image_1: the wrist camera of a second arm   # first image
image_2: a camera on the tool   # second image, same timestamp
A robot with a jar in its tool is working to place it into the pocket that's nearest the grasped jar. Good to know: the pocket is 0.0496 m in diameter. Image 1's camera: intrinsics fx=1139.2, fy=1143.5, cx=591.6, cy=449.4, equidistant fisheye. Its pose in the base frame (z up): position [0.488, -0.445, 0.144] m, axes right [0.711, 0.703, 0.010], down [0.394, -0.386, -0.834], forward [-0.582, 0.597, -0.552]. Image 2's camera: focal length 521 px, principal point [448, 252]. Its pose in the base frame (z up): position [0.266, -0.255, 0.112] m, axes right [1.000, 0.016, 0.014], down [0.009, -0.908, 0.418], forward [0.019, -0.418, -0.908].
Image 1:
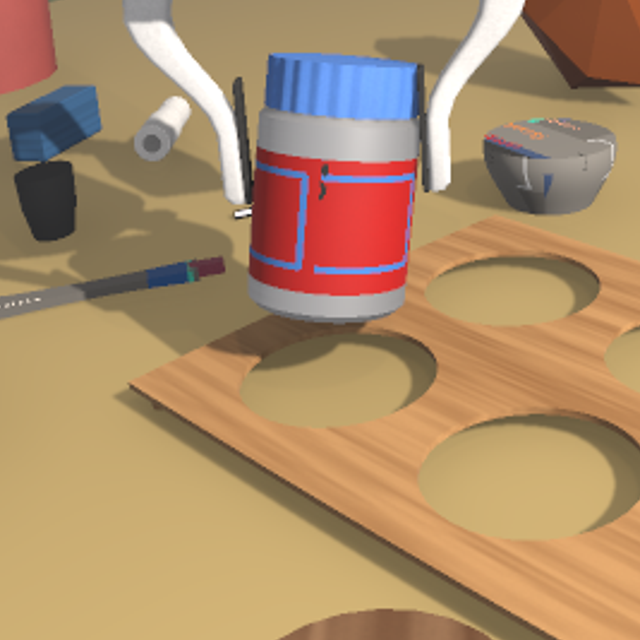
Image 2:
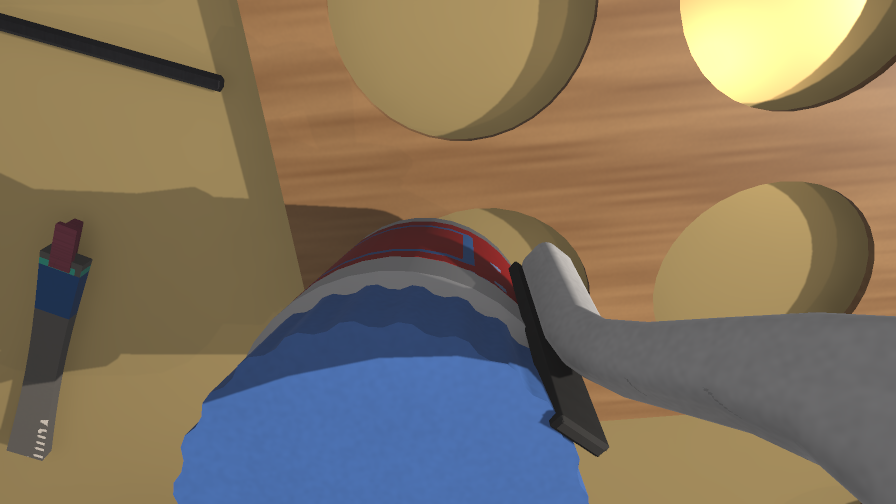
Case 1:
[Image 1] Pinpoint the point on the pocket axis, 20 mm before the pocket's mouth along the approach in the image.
[329, 300]
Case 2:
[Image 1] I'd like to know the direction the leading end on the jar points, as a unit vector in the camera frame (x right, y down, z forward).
[-0.14, 0.92, 0.37]
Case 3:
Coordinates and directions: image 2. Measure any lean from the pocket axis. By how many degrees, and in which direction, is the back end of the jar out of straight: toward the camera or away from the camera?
13.6°, toward the camera
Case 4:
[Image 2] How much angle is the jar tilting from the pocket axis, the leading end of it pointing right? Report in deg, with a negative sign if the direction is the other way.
1.9
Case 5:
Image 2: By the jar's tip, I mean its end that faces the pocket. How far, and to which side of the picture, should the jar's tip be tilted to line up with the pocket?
1.9° to the left
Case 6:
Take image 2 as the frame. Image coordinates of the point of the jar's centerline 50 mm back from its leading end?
[394, 452]
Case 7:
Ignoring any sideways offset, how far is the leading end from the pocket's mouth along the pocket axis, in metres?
0.0128 m
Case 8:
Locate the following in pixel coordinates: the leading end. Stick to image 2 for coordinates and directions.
[427, 312]
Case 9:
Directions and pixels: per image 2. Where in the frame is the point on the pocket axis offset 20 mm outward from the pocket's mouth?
[491, 360]
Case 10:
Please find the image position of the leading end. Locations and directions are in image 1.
[325, 302]
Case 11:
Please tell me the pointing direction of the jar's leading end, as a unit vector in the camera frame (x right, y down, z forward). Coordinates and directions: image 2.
[0.03, -0.20, 0.98]
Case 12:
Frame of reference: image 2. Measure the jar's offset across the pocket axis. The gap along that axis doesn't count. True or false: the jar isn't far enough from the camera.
True
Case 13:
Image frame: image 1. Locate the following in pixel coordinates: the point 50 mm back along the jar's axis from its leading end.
[342, 103]
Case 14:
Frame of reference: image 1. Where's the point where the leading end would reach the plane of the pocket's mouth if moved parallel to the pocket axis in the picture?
[330, 347]
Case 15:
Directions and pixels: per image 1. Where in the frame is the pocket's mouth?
[337, 373]
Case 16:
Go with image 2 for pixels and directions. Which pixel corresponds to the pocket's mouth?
[483, 308]
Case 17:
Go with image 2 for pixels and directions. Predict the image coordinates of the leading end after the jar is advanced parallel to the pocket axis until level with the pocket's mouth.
[428, 283]
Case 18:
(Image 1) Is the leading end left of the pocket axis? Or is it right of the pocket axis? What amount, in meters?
Left, 0.0010 m
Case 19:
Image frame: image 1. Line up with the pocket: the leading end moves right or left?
Right
